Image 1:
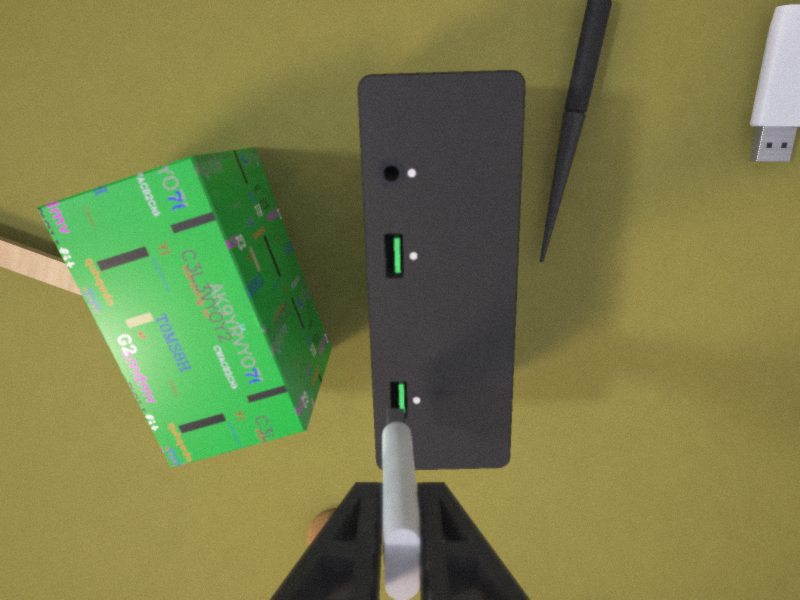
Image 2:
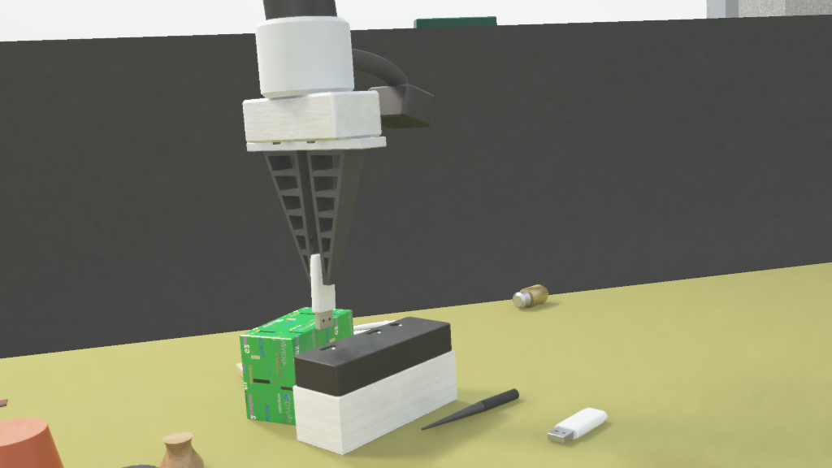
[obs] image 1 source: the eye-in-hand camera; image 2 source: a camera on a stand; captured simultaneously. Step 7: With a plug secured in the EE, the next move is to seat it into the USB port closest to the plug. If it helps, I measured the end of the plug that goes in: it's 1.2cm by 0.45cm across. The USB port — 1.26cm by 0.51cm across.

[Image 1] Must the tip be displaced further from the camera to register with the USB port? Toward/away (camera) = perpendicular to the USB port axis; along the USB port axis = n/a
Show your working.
Image 1: tip at [395, 427], USB port at [398, 400]
Image 2: tip at [324, 327], USB port at [328, 347]
Let g be the gap along the axis, d the offset away from image 1's camera, and s the offset to the right in image 1
s ≈ -0.8 mm
In image 1 it looks 7.4 mm out along the axis: 0.48 g + 0.88 d = 7.4
In image 2 it looks 13.4 mm out along the axis: 0.96 g - 0.18 d - 0.21 s = 13.4
Solving: g = 13.9 mm, d = 0.8 mm
Final answer: No
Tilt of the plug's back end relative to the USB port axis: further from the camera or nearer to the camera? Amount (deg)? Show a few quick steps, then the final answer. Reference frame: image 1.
If it were straight, the plug would be seen about 32° from end-on
It's seen about 30° from end-on
Its back end leans 32 - 30 = 2° nearer to the camera, so its tip points further from the camera
Final answer: Nearer, 2 deg
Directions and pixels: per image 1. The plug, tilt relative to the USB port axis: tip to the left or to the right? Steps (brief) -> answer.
Tip at [395, 427]
30 mm back along its center line: [399, 497]
If it were straight, that would be at [394, 500]
The difference has a component of 4.4 px to the right
At about 4.5 px/mm, that's 4.4 / 4.5 = 1.0 mm
Its back end leans asin(1.0 / 30) = 2° that way, so its tip points to the left
Final answer: Left
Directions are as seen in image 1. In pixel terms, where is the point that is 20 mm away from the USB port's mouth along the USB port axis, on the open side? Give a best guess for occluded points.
[398, 437]
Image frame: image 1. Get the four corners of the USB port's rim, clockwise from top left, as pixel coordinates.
[389, 381], [406, 381], [407, 418], [391, 419]
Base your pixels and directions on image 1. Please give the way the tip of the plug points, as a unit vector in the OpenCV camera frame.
[-0.03, -0.29, 0.96]
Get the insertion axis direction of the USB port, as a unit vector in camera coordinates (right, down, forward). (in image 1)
[0.00, -0.31, 0.95]
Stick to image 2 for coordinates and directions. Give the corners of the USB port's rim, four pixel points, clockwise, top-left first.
[318, 349], [332, 344], [337, 346], [323, 350]
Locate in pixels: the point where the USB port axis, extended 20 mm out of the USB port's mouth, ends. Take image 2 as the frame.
[325, 318]
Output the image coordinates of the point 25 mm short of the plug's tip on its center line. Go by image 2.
[323, 290]
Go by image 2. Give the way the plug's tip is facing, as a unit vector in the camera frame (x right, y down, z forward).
[0.02, 0.99, 0.15]
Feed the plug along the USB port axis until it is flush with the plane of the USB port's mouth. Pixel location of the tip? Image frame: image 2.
[326, 347]
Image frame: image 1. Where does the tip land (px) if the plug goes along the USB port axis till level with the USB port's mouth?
[396, 402]
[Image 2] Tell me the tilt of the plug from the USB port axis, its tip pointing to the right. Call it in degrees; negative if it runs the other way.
-2
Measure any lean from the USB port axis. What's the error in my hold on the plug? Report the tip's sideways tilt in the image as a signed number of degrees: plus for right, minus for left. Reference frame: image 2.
-2°
